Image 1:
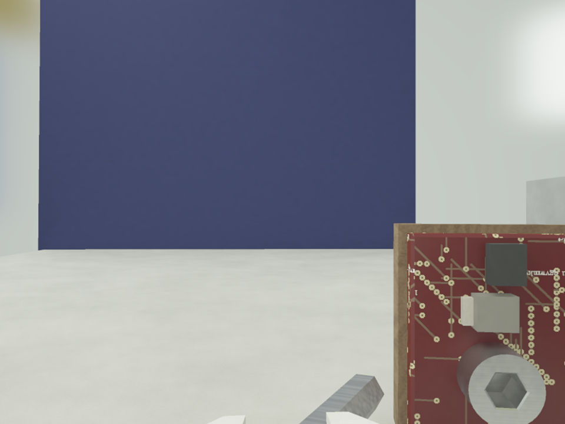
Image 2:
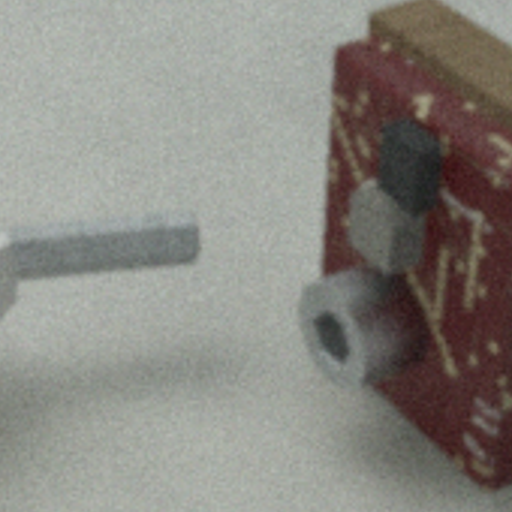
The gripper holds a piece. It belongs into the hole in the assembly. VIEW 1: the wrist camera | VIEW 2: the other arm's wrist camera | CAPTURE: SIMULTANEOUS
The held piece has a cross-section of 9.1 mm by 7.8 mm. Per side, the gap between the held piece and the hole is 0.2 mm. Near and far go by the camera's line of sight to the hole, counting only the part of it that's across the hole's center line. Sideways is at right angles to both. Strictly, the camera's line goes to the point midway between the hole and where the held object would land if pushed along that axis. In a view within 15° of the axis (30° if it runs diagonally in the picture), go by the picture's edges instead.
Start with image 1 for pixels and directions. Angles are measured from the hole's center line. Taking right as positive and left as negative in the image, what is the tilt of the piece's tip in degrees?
17°
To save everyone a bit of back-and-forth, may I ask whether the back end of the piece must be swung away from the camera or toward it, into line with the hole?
Away
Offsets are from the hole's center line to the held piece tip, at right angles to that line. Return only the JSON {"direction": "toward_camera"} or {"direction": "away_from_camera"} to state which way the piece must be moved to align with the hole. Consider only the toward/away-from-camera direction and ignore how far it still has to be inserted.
{"direction": "away_from_camera"}
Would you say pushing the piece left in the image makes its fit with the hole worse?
Yes
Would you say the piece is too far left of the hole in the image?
Yes
